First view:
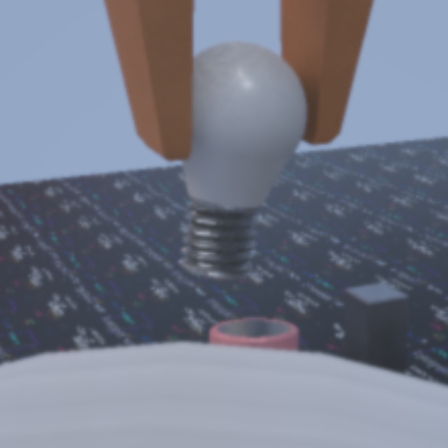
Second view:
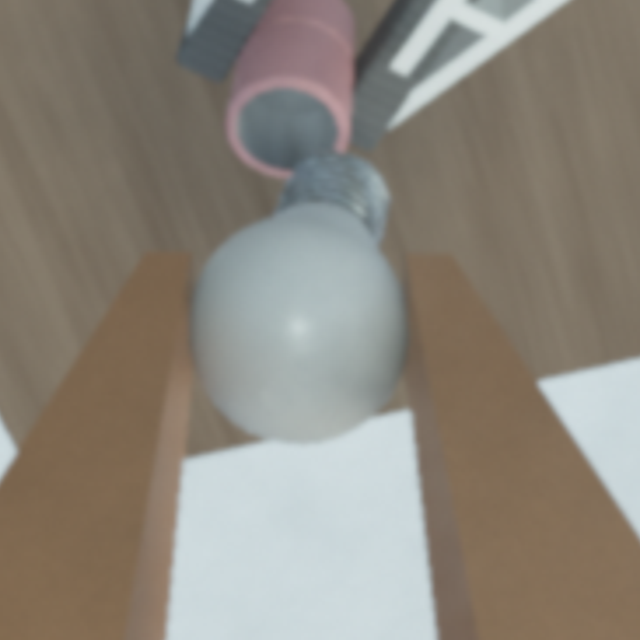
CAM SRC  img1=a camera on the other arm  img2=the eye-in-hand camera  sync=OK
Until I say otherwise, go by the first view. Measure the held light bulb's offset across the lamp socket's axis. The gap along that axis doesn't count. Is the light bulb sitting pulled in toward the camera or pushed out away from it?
Pulled in toward the camera, 2 mm.
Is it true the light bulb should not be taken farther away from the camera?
No
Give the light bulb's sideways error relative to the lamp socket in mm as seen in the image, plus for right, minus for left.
-6 mm
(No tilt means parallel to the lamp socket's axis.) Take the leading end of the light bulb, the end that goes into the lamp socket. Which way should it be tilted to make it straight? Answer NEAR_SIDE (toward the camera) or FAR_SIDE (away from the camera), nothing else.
NEAR_SIDE
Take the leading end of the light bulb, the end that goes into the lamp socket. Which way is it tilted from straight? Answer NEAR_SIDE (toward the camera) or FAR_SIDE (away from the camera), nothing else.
FAR_SIDE
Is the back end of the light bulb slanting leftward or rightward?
It slants rightward.
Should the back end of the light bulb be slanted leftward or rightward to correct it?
It should be slanted leftward.
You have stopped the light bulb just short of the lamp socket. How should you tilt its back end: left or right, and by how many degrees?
Left, 9°
